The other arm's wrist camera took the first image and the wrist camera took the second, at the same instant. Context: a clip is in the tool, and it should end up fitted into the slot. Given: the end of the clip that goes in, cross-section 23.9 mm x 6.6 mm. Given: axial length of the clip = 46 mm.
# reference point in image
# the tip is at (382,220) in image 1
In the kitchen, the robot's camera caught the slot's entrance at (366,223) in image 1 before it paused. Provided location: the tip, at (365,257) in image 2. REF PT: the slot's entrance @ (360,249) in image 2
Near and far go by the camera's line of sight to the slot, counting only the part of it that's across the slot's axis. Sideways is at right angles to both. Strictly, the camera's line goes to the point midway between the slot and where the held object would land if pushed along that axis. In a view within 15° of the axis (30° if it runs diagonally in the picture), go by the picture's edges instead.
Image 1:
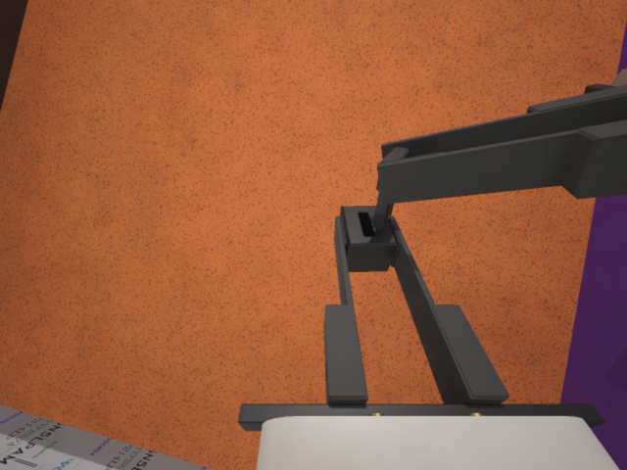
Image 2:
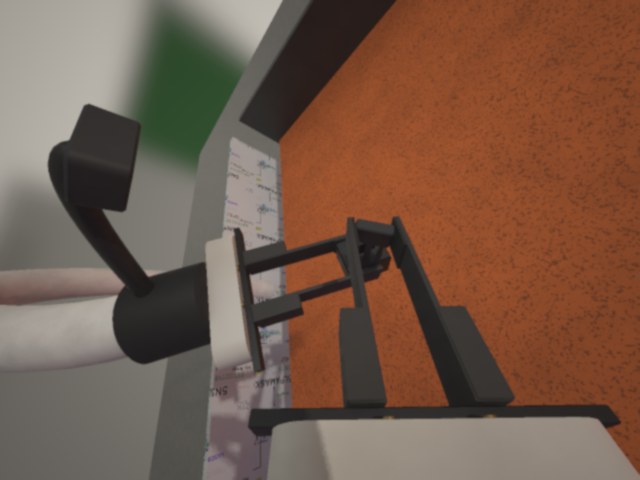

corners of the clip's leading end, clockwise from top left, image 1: (382,211), (391,214), (381,230), (372,226)
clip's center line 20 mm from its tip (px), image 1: (387,195)
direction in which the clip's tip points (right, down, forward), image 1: [0.02, 0.78, 0.63]
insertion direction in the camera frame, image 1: [0.00, 0.69, 0.72]
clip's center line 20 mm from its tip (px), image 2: (369,245)
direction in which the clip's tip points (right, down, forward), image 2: [0.01, 0.55, 0.84]
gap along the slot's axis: 0.33 cm
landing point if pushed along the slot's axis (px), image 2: (365,259)
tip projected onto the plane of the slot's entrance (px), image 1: (381,223)
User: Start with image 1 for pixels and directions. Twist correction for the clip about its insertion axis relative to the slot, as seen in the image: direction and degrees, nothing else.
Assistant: counterclockwise 34°
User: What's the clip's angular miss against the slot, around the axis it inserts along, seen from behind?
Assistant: 34 degrees clockwise
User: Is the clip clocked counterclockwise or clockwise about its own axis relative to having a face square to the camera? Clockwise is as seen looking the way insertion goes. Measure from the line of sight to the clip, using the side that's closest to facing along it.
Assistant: clockwise
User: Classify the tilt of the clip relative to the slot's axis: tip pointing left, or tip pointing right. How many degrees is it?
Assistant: 4° right
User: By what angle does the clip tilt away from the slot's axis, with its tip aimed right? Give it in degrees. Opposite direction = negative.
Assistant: 4
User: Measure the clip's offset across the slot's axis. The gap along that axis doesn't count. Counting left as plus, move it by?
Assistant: 10.2 mm
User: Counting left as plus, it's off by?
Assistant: -10.2 mm
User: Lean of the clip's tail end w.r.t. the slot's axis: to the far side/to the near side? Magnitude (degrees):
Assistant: 7° to the far side
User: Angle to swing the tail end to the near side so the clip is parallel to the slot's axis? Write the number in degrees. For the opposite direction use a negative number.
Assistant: 7
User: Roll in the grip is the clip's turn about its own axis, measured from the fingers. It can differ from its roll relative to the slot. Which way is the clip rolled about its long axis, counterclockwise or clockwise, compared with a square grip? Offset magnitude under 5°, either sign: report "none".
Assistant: clockwise
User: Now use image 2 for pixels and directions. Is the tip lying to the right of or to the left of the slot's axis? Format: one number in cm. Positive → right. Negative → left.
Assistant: 0.46
